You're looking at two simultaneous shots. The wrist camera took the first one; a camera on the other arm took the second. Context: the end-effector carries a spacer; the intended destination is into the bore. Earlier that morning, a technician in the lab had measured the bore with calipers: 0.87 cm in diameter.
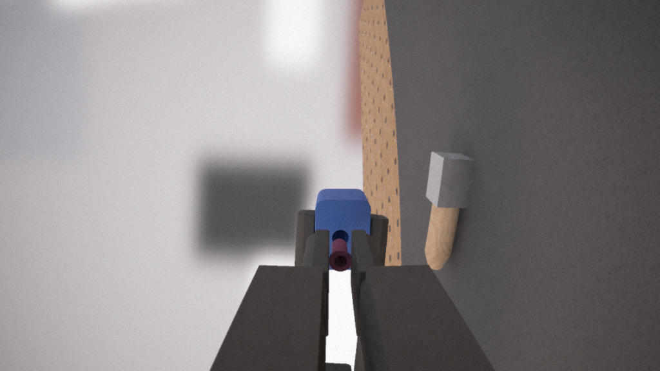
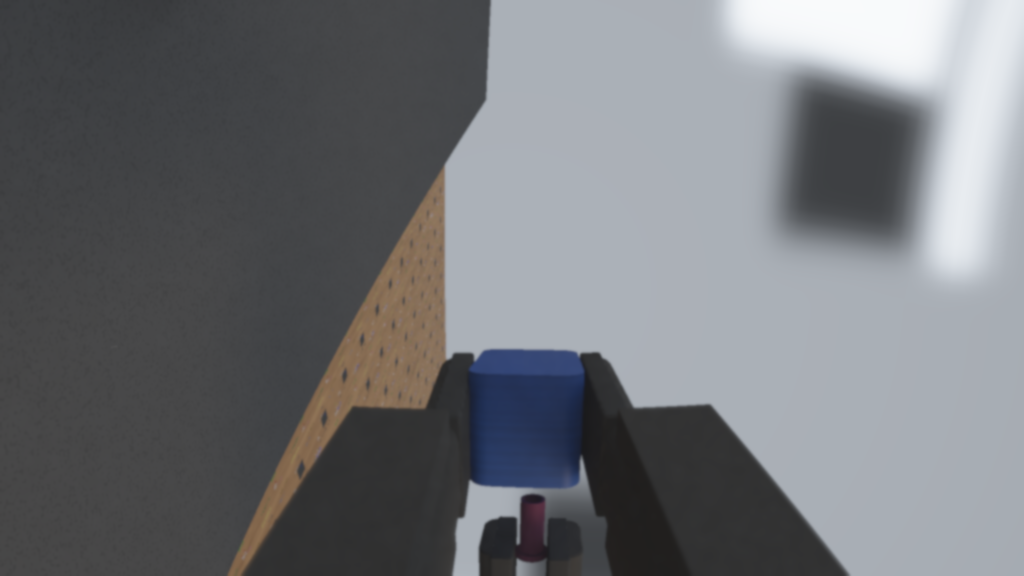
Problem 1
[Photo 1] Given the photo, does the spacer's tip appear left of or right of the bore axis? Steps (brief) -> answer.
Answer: Tip at (339, 245), bore at (340, 238)
Gap along the axis ≈ 11.5 mm
Pushed straight in, it lands at (338, 237)
Its miss has a component of 1.6 px left
Scale that way ≈ 1.96 px/mm
Offset = 1.6 / 1.96 = 0.8 mm
=> Left
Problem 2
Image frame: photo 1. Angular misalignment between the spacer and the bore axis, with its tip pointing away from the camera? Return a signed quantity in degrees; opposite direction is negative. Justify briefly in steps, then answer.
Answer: If it were straight, the spacer would be seen about 21° from end-on
It's seen about 21° from end-on
Its tail end leans 21 - 21 = 0°
=> 0
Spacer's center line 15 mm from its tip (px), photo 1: (340, 257)
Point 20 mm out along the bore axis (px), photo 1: (341, 252)
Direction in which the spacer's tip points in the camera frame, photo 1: [0.00, -0.18, 0.98]
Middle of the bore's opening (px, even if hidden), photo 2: (530, 462)
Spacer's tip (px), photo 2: (533, 498)
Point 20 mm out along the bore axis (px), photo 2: (529, 524)
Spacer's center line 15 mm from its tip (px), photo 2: (531, 543)
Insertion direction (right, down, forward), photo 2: [0.01, -1.00, -0.04]
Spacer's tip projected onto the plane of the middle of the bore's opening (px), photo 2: (533, 462)
